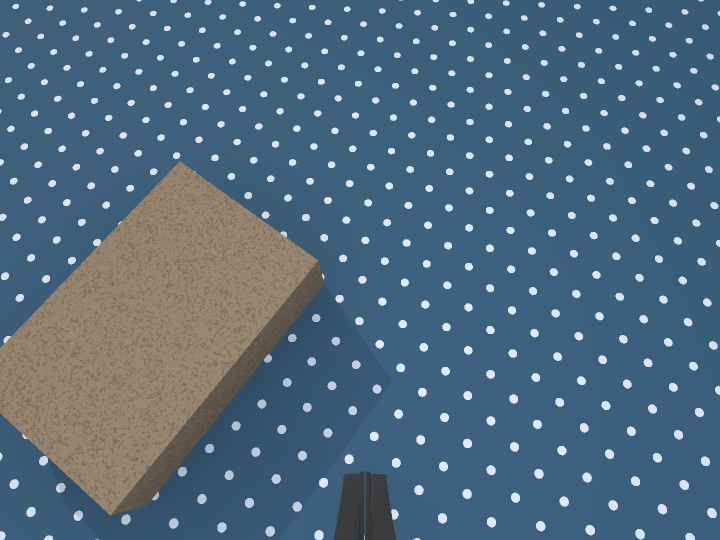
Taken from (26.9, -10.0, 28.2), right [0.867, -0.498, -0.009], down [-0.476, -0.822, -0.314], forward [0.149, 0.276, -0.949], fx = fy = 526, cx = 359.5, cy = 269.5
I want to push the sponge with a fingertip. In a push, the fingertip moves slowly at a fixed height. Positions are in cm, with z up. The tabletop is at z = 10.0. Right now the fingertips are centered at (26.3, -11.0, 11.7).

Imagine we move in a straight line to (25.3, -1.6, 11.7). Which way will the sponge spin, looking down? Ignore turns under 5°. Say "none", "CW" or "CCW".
CCW

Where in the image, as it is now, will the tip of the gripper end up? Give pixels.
(202, 240)

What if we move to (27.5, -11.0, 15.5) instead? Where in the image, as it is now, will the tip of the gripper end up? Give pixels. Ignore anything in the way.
(411, 468)

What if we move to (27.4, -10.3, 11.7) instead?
(385, 443)
